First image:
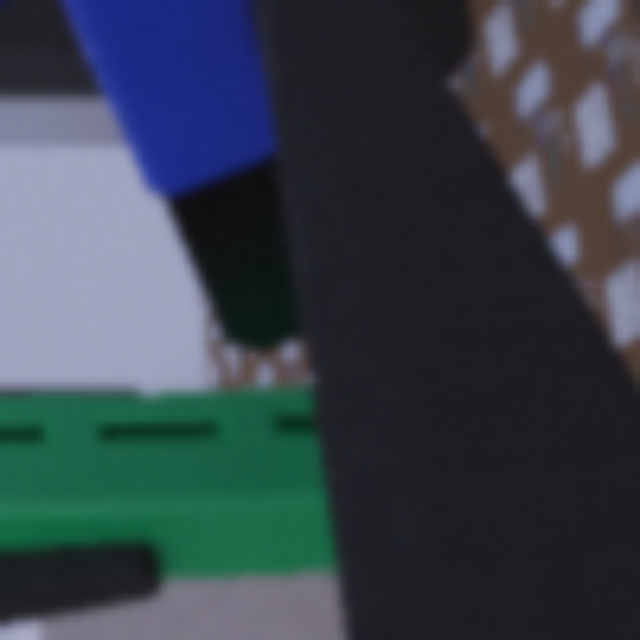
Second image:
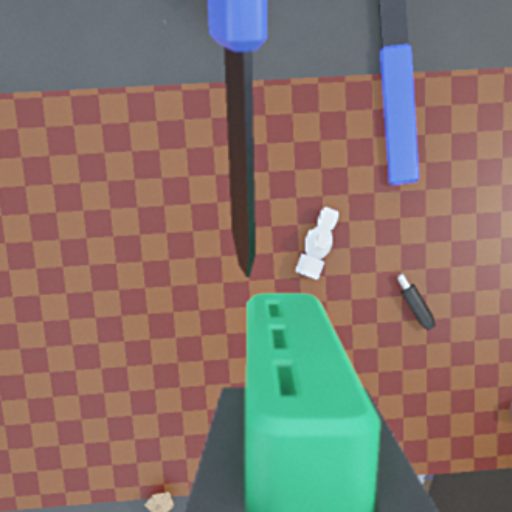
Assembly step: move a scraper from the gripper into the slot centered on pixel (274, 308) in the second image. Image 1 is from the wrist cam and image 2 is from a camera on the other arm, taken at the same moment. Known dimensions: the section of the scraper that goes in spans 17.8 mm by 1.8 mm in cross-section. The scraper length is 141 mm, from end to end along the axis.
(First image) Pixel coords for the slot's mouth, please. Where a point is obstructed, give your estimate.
(337, 419)

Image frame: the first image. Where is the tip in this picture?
(286, 343)

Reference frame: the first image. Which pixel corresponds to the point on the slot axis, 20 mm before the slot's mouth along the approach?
(350, 361)

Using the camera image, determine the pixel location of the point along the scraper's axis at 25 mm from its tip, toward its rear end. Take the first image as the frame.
(256, 261)

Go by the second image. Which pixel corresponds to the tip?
(244, 271)

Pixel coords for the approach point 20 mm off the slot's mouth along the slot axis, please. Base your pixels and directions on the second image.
(275, 234)

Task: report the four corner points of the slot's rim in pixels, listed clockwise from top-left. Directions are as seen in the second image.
(268, 300), (278, 300), (281, 316), (270, 316)

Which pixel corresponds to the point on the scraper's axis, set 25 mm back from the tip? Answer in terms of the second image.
(241, 173)

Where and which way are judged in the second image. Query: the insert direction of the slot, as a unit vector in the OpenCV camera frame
[0.00, 0.94, 0.33]

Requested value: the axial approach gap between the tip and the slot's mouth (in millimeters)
11.8 mm

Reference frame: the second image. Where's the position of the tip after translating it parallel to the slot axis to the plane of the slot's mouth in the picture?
(244, 315)

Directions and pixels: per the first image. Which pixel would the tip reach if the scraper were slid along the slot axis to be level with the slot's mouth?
(281, 377)

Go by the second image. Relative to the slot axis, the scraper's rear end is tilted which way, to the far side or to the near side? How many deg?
Near side, 14.2°

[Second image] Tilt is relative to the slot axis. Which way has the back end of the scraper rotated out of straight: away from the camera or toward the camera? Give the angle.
Toward the camera, 14.2°

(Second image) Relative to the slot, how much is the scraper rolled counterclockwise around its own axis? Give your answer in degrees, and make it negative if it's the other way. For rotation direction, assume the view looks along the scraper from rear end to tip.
14.7

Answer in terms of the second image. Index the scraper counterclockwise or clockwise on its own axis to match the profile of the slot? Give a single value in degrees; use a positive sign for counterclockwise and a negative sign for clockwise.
-14.7

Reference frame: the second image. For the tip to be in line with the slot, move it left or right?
Right

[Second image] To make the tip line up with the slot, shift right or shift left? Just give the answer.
Right

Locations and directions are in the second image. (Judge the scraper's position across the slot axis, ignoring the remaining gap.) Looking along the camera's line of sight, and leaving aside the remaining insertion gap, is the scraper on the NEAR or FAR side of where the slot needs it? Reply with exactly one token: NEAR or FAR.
NEAR

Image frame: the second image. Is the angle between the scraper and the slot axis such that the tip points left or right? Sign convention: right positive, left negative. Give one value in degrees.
1.1

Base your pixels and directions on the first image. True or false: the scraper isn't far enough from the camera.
False

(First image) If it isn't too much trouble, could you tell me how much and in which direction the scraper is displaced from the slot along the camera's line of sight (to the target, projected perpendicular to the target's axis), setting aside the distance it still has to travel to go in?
5.9 mm away from the camera
